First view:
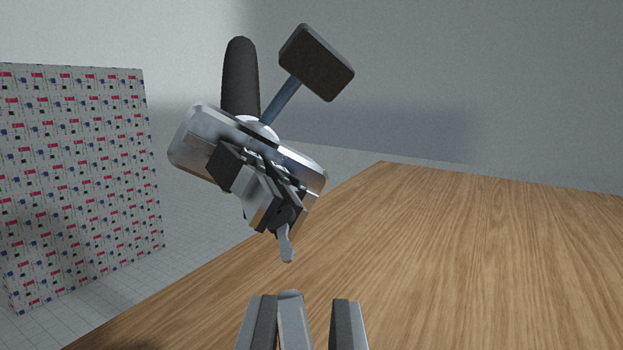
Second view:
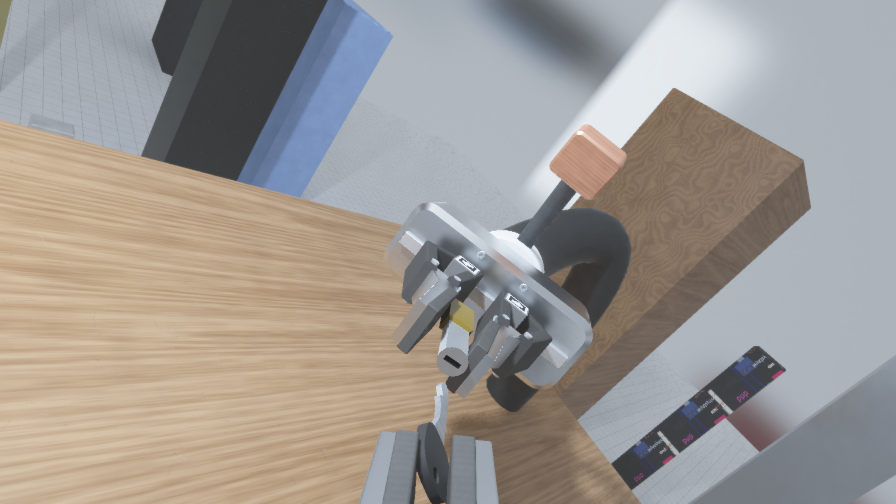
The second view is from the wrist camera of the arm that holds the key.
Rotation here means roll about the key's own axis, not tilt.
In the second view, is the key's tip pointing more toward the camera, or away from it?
Away
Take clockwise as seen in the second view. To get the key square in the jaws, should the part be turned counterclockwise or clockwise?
Clockwise
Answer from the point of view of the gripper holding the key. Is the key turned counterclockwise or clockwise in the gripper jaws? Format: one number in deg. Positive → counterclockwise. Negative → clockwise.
+25.1
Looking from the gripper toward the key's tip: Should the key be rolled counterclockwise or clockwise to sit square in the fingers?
Clockwise
